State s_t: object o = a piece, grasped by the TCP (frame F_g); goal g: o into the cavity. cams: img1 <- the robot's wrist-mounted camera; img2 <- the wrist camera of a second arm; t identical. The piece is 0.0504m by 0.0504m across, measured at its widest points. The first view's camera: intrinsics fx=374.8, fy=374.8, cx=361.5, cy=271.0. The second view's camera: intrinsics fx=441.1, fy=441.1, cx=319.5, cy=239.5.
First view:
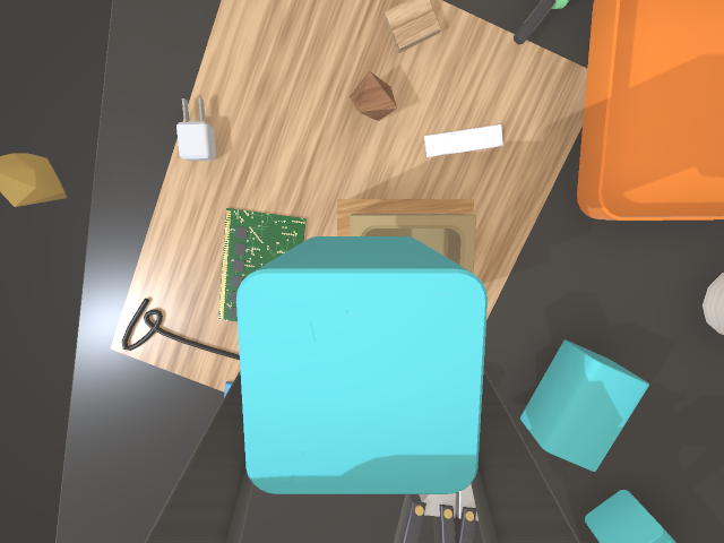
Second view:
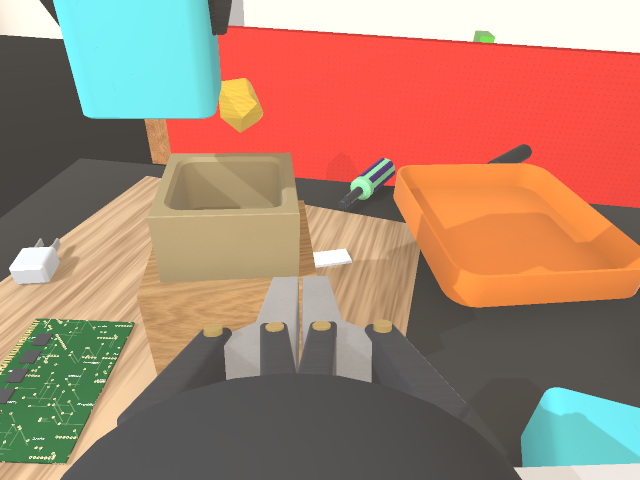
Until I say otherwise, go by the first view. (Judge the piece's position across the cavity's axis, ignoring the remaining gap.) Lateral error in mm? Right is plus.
-26.4 mm

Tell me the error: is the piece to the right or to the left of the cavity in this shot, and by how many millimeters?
To the left, 26.4 millimeters

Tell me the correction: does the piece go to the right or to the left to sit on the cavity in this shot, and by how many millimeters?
To the right, 26.4 millimeters
